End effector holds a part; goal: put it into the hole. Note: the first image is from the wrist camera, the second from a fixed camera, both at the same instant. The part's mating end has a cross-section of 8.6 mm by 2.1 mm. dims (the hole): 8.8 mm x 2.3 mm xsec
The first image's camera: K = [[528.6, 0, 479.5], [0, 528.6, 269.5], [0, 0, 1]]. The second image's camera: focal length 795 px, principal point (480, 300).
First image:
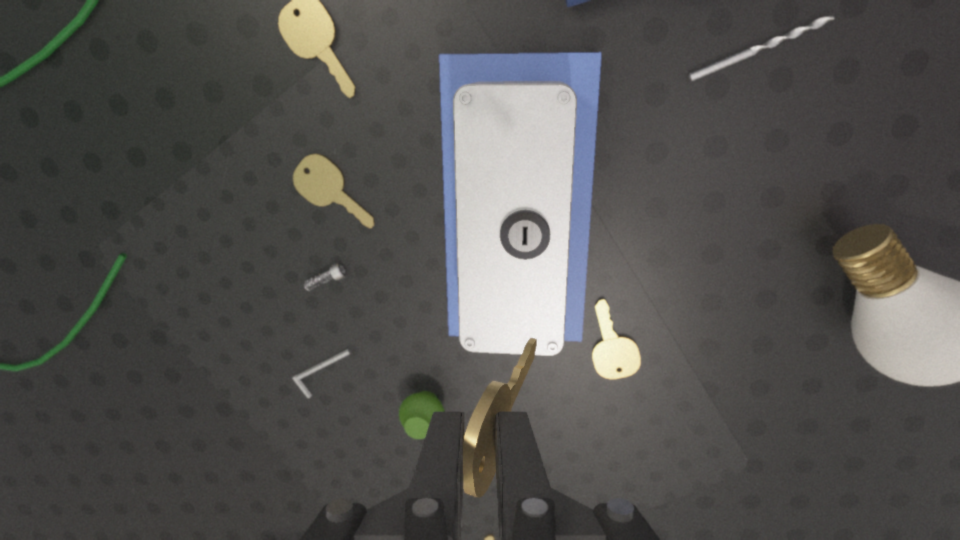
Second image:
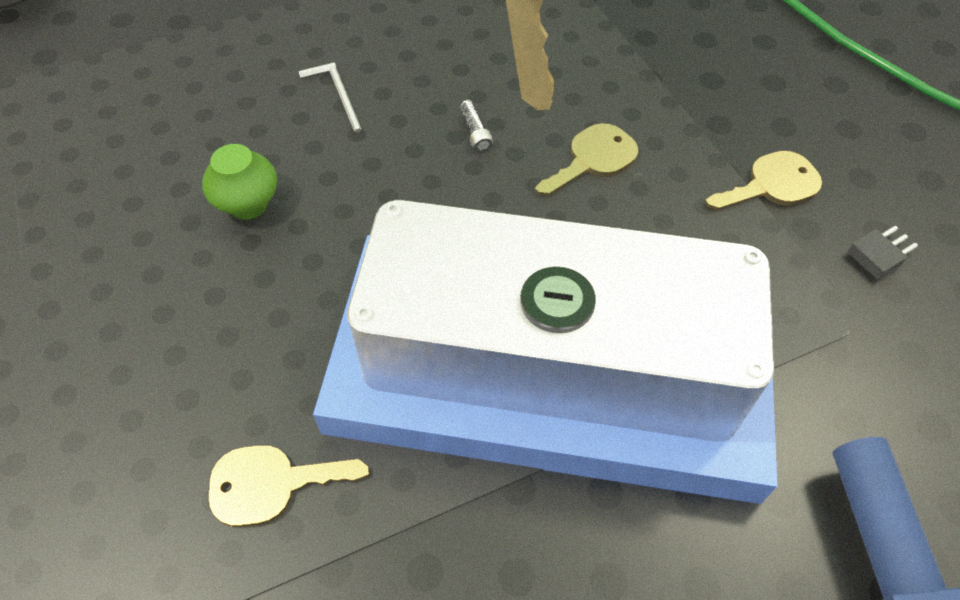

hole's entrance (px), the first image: (524, 236)
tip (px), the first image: (533, 341)
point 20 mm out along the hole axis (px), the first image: (523, 250)
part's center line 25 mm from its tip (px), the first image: (506, 399)
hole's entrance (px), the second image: (558, 296)
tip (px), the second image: (544, 107)
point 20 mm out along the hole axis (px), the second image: (564, 256)
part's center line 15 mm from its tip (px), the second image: (534, 39)
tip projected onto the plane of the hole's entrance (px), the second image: (525, 307)
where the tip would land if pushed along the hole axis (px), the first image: (536, 256)
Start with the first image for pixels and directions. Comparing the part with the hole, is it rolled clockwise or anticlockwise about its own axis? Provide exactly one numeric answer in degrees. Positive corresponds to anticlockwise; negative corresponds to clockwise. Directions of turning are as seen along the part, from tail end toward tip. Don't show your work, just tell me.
0
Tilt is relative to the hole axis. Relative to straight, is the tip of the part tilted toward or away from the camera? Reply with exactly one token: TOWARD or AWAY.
TOWARD
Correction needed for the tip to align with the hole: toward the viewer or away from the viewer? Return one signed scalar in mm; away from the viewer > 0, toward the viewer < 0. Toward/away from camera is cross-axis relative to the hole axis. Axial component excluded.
-9.1
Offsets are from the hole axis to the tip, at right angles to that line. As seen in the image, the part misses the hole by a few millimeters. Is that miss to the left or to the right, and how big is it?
To the right, 5.9 mm
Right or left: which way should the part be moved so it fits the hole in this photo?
left
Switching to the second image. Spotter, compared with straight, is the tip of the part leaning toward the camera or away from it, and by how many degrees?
Toward the camera, 17°
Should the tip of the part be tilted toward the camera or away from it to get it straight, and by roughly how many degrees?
Away from the camera, 17°
